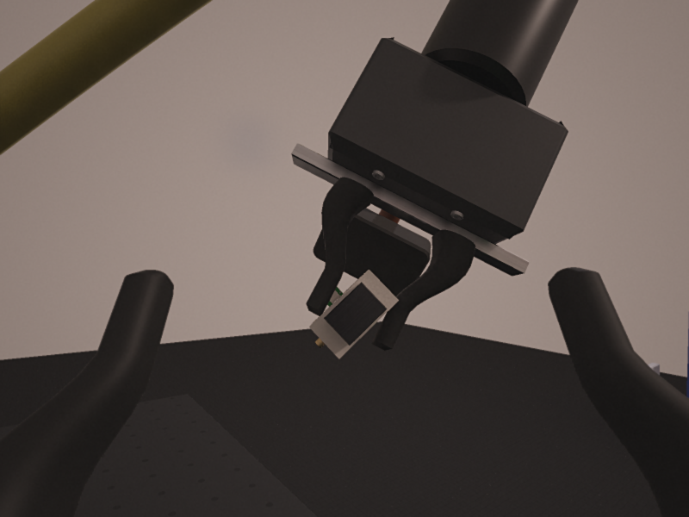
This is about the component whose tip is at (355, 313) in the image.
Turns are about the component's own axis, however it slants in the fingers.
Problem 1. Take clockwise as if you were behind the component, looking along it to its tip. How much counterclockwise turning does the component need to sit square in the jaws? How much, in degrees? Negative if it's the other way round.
-19

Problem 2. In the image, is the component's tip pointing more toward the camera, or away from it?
toward

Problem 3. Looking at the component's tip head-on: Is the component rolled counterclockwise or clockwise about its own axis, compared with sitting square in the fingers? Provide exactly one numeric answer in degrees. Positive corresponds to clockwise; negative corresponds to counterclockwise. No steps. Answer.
19

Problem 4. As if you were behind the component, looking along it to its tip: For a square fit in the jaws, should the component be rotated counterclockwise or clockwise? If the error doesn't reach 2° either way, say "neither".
clockwise
